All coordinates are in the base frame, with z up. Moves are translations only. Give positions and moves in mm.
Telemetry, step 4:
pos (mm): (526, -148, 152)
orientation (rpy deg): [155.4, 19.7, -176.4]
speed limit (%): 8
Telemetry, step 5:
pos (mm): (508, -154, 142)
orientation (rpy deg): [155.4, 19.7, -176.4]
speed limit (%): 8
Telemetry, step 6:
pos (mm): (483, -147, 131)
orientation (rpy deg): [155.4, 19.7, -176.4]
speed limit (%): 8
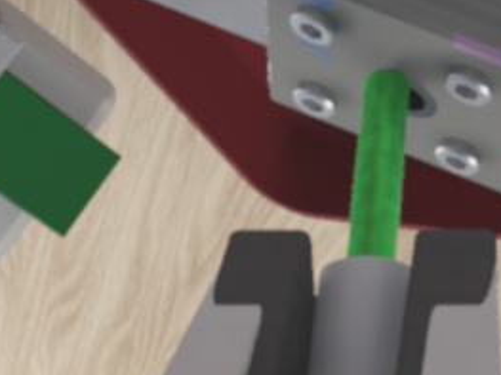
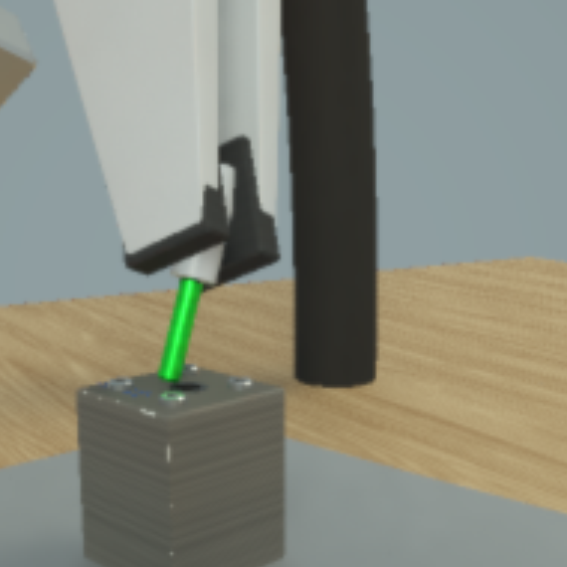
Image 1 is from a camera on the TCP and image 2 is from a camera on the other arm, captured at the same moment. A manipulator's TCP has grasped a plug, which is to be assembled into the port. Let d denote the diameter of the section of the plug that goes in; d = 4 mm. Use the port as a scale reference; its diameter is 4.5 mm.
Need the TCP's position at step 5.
(508, -154, 142)
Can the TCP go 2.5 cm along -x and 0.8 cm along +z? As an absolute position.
(458, -147, 139)
